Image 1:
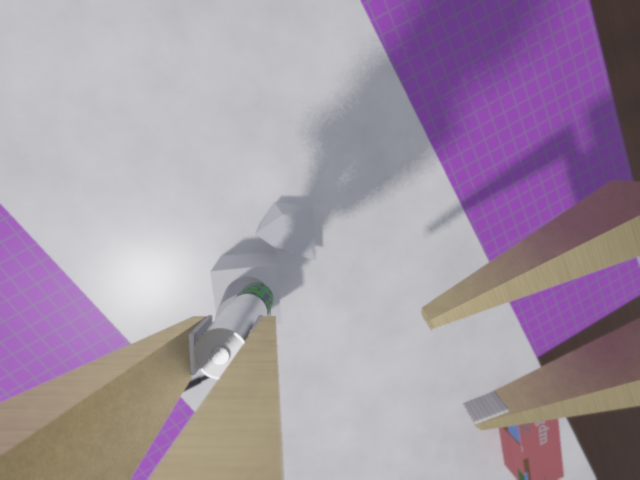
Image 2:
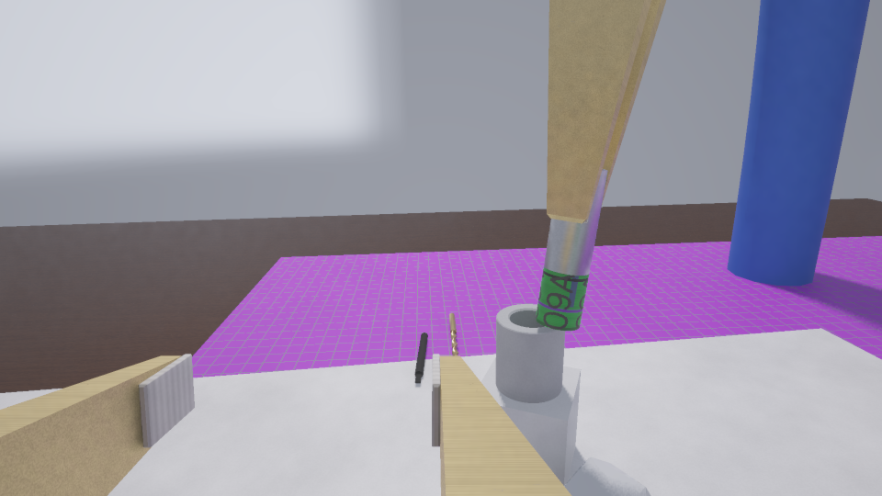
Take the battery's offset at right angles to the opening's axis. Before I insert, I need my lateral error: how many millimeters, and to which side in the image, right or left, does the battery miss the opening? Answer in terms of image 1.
5 mm, right

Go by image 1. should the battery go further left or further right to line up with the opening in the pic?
further left

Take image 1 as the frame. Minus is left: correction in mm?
-5 mm

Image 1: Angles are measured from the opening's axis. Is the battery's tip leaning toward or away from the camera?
It's leaning away from the camera.

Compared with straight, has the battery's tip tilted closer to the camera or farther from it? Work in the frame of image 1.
Farther from the camera.

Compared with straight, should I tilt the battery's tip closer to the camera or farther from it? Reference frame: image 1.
Closer to the camera.

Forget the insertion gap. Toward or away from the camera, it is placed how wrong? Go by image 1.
Too much toward the camera

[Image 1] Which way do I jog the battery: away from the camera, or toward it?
away

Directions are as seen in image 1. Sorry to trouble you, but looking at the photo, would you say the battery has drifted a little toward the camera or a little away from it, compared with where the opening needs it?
toward

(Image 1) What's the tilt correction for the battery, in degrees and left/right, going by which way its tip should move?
9° left

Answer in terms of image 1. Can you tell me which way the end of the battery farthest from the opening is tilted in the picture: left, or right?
Left

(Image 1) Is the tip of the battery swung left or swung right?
It's swung right.
